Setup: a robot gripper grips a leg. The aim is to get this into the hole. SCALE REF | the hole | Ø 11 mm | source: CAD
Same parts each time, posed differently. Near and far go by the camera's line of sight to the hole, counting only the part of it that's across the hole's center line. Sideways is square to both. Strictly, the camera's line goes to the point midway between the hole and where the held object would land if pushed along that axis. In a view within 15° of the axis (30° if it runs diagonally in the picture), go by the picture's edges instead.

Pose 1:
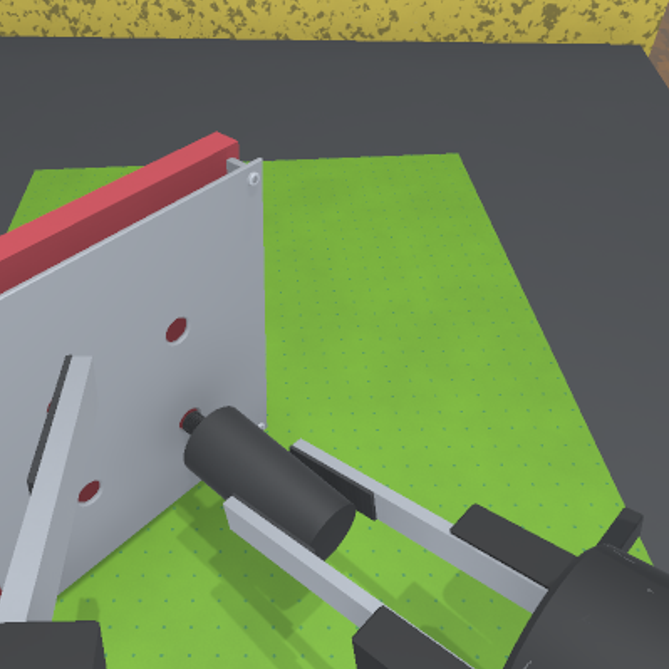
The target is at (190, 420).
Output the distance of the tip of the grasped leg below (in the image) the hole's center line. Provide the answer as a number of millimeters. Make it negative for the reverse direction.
0.0
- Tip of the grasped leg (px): (190, 420)

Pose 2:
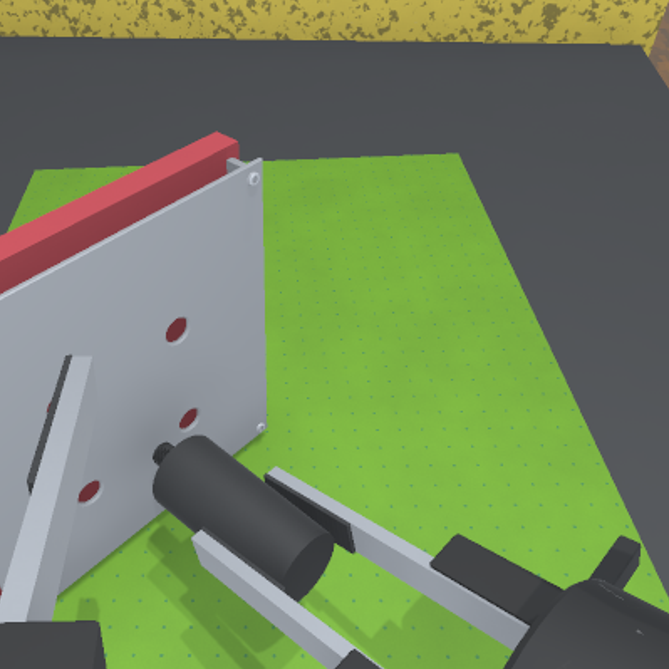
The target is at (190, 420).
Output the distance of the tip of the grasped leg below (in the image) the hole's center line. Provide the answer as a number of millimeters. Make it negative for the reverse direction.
17.6
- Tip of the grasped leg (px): (161, 452)

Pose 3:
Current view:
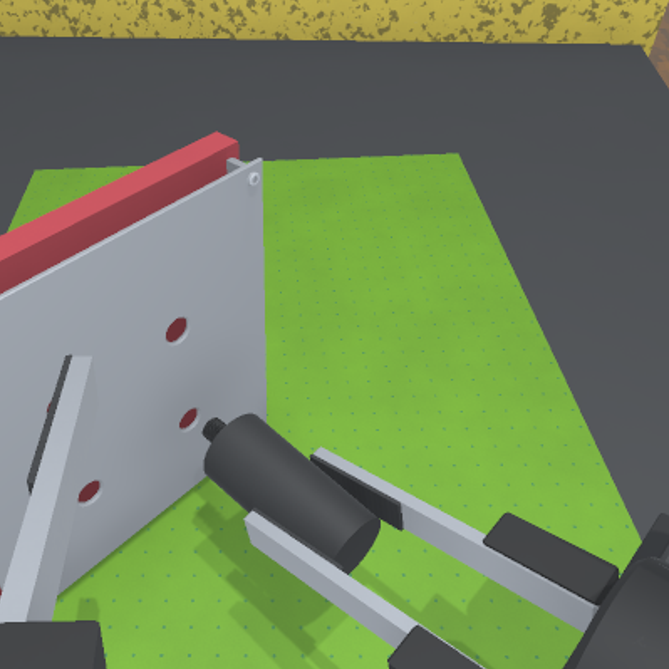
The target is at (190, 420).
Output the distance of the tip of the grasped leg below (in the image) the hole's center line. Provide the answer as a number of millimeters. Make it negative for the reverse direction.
-3.3
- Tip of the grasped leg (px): (210, 426)

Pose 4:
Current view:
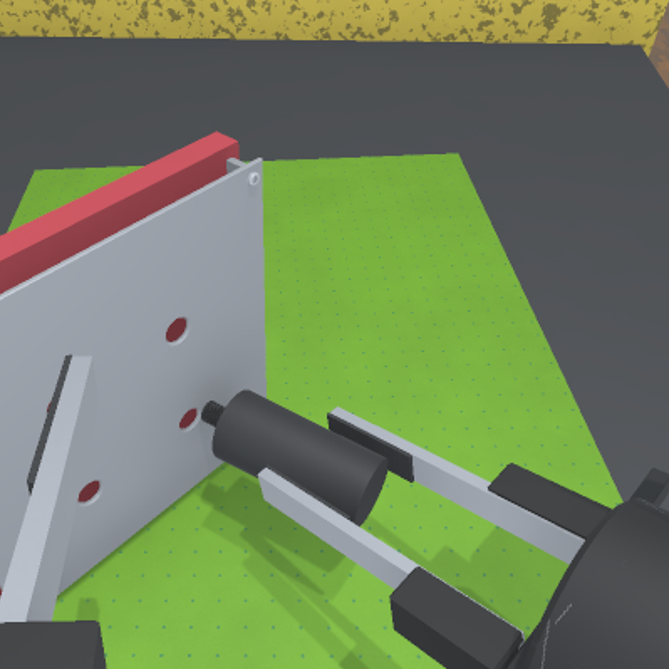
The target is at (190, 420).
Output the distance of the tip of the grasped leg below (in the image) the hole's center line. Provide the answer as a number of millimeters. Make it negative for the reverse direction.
-7.7
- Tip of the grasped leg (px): (207, 410)
